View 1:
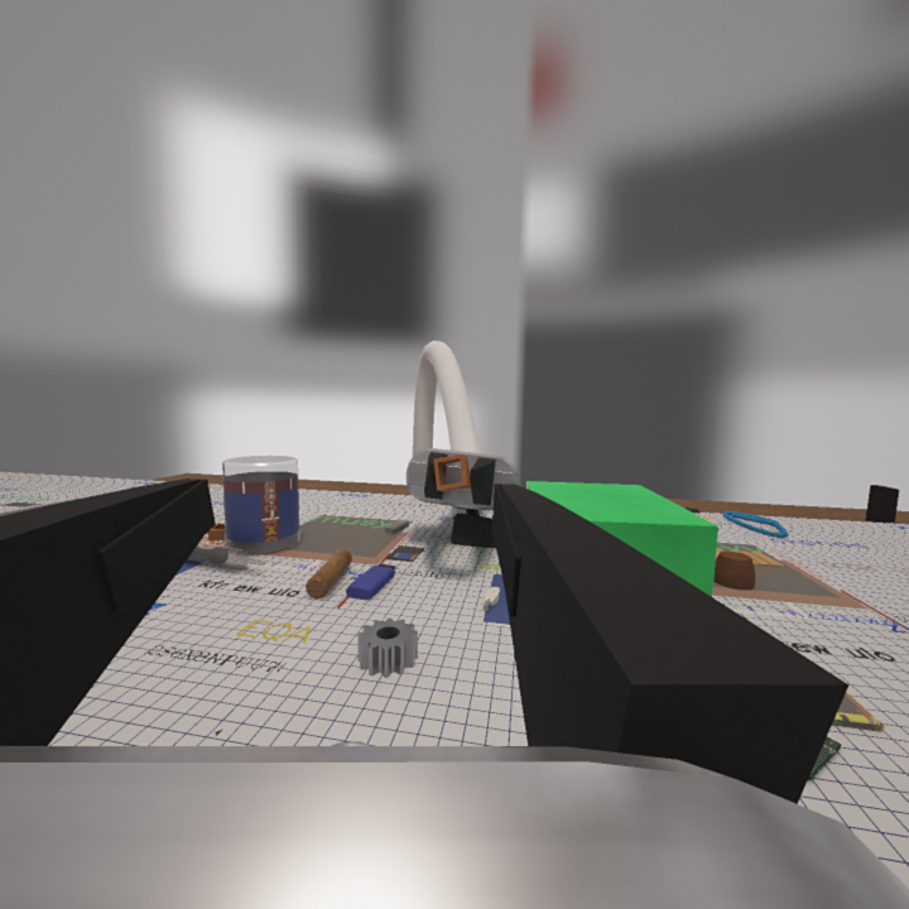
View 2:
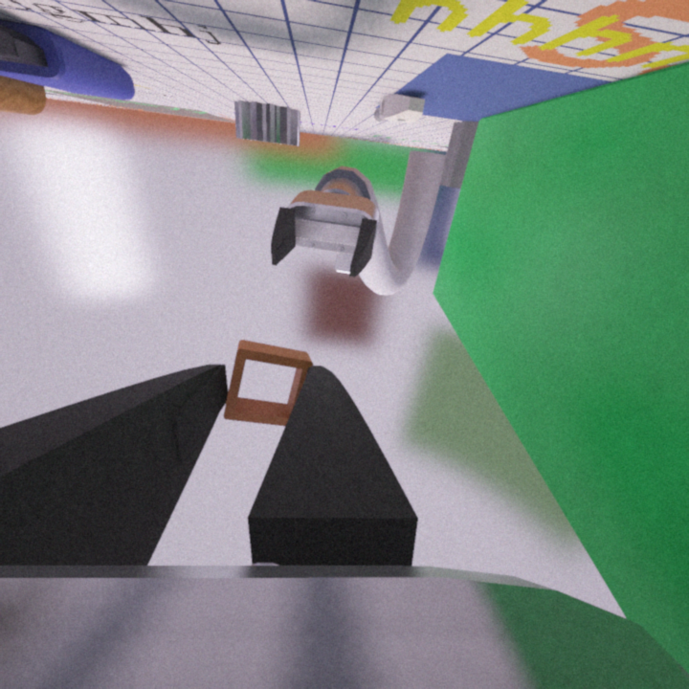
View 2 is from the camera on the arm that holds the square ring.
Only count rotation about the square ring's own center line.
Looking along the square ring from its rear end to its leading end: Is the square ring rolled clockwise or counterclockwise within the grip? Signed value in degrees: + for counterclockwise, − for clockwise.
-15
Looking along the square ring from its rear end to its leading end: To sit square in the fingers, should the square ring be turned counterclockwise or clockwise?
Counterclockwise
